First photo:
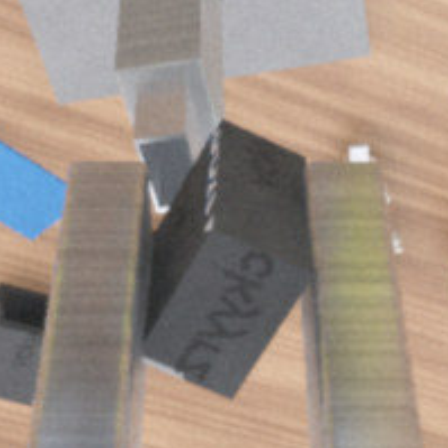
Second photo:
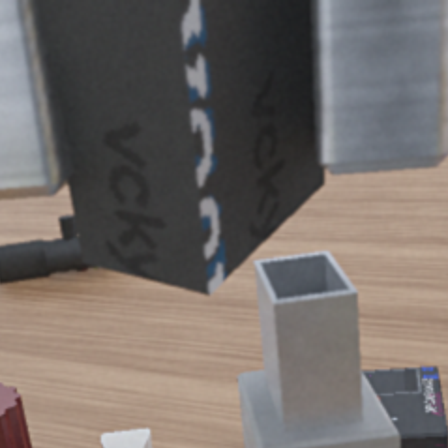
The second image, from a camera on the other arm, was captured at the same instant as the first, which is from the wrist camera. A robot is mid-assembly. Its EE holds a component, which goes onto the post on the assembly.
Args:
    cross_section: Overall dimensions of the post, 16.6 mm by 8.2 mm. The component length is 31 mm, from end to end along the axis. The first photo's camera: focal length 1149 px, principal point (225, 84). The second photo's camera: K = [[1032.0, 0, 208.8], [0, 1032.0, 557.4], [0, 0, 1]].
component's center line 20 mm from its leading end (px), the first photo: (225, 268)
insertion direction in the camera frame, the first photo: [-0.02, -0.64, 0.76]
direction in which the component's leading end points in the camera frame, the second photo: [0.09, 0.69, 0.72]
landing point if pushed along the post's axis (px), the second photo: (215, 286)
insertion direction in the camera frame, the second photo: [0.11, 0.86, 0.50]
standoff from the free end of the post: 6.2 mm
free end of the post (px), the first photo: (171, 173)
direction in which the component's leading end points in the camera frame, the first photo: [0.03, -0.42, 0.91]
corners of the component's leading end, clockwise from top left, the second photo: (83, 265), (206, 164), (324, 187), (210, 298)
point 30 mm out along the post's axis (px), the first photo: (168, 326)
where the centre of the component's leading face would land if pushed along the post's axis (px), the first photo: (227, 166)
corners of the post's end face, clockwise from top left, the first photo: (133, 140), (185, 132), (206, 205), (157, 212)

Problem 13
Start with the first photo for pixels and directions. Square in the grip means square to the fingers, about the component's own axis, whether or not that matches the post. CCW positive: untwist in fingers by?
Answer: +27°

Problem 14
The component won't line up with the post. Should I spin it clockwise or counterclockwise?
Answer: Spin it 37° counterclockwise.
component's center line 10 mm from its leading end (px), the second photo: (198, 125)
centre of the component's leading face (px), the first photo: (228, 194)
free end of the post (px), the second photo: (302, 275)

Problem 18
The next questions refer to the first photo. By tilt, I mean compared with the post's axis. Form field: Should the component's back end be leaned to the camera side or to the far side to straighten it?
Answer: The back end should be leaned 15° to the far side.

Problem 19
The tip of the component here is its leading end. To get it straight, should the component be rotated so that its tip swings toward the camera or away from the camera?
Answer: Toward the camera
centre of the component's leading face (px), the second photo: (208, 225)
